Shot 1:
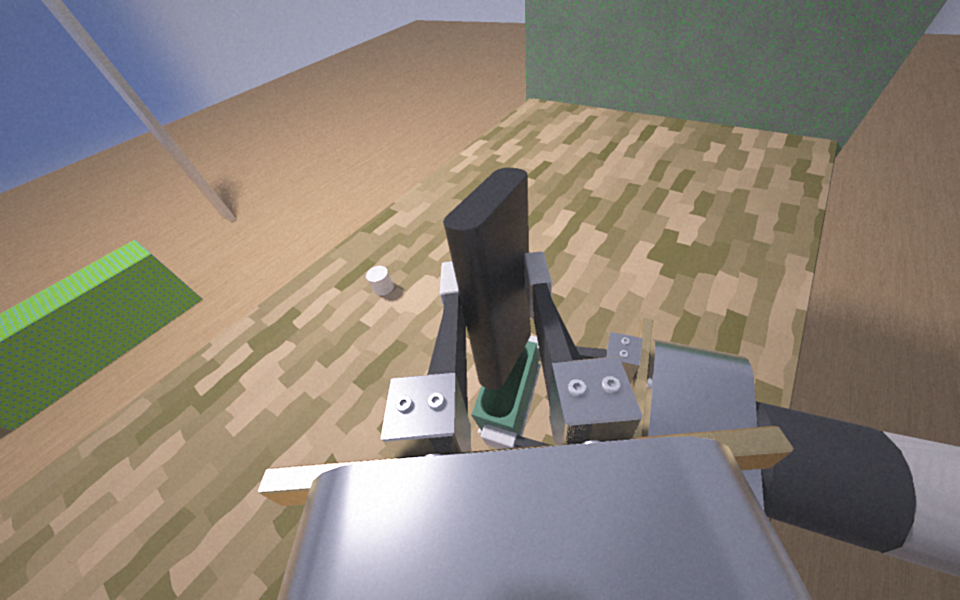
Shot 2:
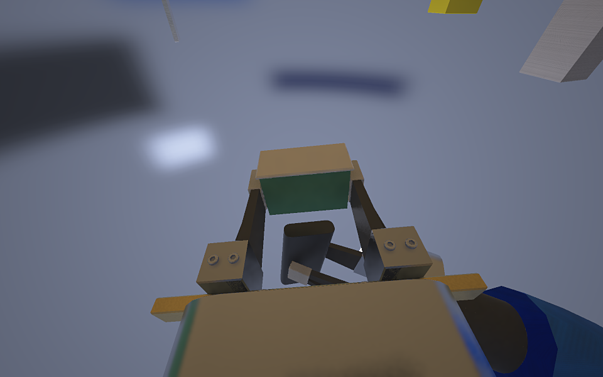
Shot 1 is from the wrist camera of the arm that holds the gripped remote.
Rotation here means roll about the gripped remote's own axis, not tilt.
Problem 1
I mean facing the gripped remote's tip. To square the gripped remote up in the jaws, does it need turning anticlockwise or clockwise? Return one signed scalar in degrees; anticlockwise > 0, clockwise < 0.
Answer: -32
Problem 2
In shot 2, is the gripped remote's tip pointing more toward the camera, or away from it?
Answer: toward
